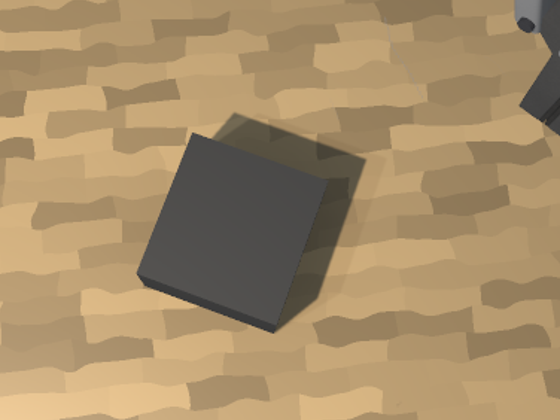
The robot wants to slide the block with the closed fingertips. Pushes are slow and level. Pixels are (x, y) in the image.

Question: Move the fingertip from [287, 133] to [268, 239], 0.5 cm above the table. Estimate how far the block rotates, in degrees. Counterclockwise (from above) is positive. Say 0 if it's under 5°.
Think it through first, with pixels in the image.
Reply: In the image, it goes mostly down.
The center of mass is at [233, 235]. Projected to the push's height, it's at [234, 240].
The push's line passes right of the center of mass.
Pushing down, right of the center of mass, turns it clockwise.
Answer: -26
